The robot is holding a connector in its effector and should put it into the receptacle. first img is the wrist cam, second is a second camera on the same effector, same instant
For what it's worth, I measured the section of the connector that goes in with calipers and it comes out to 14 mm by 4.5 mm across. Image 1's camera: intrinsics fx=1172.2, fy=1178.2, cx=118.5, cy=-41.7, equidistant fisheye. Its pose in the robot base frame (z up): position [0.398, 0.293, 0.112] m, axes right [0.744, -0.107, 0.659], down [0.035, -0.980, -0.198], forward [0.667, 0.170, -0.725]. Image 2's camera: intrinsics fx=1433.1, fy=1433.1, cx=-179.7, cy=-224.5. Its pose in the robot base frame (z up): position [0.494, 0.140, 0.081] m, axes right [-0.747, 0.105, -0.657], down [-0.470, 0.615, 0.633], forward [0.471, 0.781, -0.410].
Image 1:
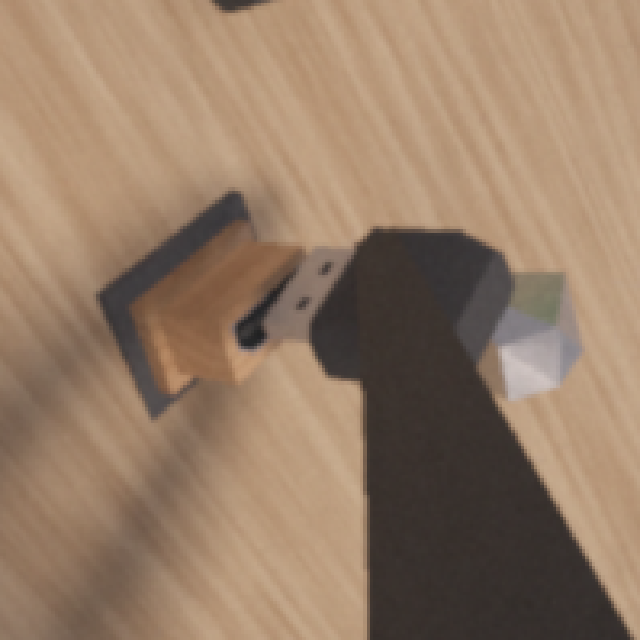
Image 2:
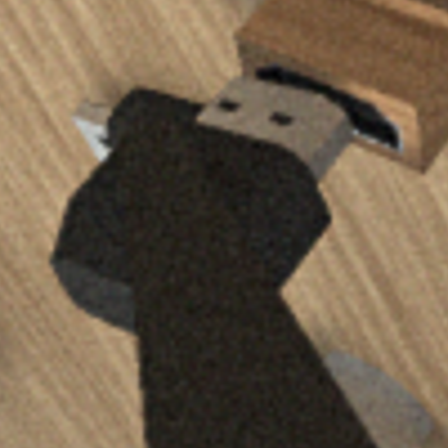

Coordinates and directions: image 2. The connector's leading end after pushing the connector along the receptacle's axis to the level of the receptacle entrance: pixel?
[293, 92]
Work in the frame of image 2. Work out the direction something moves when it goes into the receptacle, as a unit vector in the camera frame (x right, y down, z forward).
[0.69, -0.55, 0.46]
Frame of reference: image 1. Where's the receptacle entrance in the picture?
[271, 313]
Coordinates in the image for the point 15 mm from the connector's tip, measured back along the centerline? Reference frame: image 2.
[198, 207]
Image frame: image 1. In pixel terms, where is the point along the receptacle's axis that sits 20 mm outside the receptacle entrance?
[406, 327]
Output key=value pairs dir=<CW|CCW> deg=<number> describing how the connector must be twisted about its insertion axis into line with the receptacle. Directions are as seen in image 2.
dir=CW deg=14
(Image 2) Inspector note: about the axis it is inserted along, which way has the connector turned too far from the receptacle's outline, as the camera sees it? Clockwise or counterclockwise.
counterclockwise
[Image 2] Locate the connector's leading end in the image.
[286, 100]
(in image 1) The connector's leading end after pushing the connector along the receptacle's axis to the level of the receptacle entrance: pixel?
[286, 295]
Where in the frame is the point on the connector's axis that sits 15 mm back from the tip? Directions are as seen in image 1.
[393, 305]
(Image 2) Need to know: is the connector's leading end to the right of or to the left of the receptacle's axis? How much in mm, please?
3 mm left
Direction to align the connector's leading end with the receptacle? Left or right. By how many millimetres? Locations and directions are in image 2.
3 mm right
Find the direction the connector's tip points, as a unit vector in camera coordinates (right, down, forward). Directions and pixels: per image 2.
[0.69, -0.55, 0.46]
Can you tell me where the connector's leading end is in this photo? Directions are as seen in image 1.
[294, 295]
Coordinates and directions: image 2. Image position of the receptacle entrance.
[325, 102]
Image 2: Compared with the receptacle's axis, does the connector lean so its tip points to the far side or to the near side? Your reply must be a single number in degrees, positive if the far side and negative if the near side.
0
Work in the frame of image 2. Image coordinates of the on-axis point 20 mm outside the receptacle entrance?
[207, 250]
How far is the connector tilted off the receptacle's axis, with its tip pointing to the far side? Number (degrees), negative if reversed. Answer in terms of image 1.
0
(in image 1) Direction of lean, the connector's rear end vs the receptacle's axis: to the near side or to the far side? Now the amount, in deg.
0°
